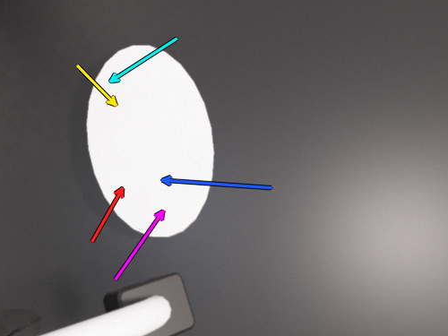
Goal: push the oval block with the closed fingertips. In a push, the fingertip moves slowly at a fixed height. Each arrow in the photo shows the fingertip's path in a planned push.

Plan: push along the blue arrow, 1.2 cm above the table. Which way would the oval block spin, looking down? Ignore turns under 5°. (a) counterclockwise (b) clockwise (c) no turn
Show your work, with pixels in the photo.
The push goes from (270, 187) to (162, 180).
In the photo, it goes mostly left.
The center of mass is at (151, 142).
The push's line passes below the center of mass.
Pushing left, below the center of mass, turns it clockwise.
Answer: b
